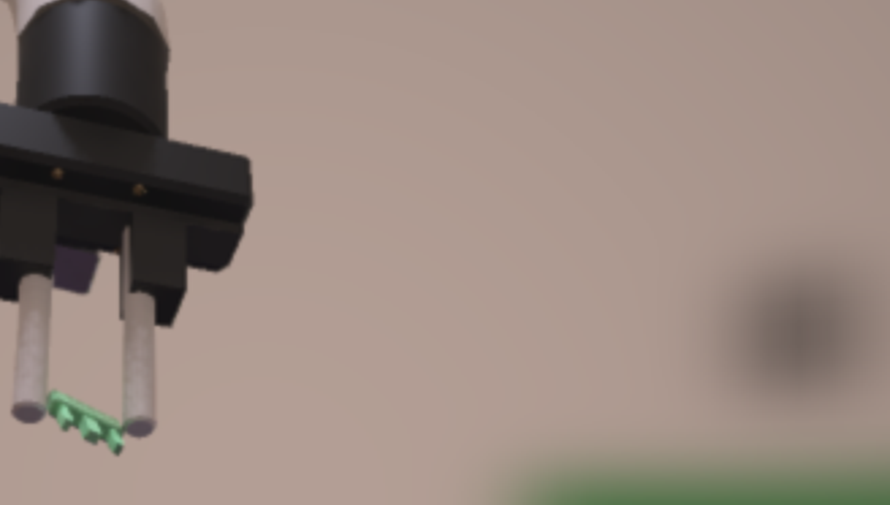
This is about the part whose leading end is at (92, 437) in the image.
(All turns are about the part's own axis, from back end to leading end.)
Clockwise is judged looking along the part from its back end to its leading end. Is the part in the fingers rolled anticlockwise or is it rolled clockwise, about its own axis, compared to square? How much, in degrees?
18° anticlockwise

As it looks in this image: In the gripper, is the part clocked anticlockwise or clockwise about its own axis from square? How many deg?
18° clockwise

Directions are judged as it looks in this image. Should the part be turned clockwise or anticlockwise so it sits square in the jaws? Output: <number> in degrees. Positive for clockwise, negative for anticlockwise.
-18
